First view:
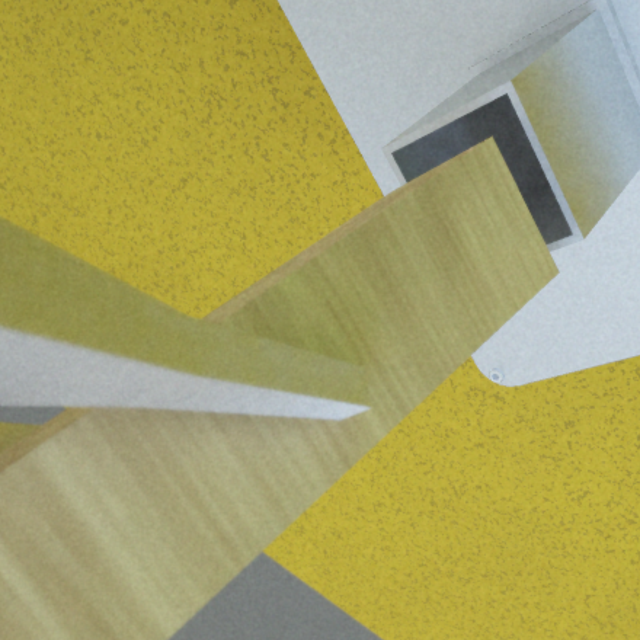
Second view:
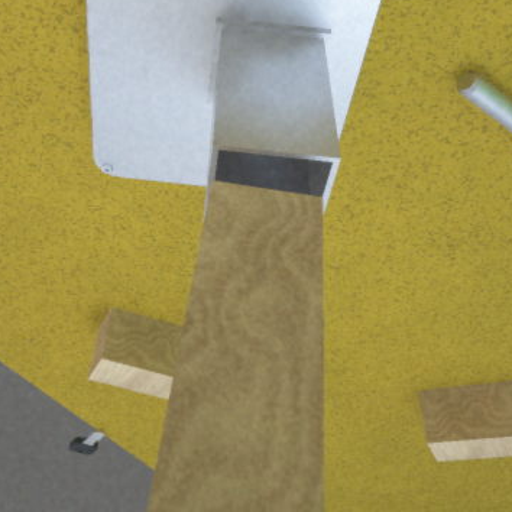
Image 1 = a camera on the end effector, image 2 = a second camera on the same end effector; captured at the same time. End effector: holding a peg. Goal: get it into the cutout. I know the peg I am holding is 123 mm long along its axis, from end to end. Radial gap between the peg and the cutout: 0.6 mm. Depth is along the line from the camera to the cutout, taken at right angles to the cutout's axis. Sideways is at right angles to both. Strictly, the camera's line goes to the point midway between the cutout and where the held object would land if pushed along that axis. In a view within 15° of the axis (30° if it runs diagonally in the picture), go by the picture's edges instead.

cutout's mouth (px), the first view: [480, 193]
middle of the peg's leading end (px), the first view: [472, 230]
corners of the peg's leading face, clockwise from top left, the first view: [391, 191], [492, 136], [559, 272], [456, 311]
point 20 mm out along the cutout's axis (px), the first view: [433, 238]
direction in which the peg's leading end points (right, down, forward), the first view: [0.57, -0.57, 0.59]
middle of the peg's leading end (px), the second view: [262, 225]
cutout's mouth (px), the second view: [268, 191]
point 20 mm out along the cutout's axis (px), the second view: [269, 265]
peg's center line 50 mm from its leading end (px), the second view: [239, 455]
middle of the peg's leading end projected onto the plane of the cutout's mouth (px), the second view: [262, 202]
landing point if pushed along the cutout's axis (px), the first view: [487, 216]

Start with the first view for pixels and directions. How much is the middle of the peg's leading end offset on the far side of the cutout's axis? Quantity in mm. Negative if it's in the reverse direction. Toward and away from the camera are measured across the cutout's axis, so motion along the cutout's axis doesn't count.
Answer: 2

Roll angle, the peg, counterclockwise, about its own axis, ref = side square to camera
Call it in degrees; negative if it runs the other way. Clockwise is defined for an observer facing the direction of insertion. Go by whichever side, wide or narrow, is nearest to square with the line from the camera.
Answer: -11

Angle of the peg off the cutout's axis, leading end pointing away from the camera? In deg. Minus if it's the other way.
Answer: -4

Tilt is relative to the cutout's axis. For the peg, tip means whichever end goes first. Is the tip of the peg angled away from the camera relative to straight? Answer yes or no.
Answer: no

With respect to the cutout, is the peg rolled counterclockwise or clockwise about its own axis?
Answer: counterclockwise

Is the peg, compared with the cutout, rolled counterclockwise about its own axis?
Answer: yes

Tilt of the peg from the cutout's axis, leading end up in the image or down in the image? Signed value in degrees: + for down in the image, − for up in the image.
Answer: 5

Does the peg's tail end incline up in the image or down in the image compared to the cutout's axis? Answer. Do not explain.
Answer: up
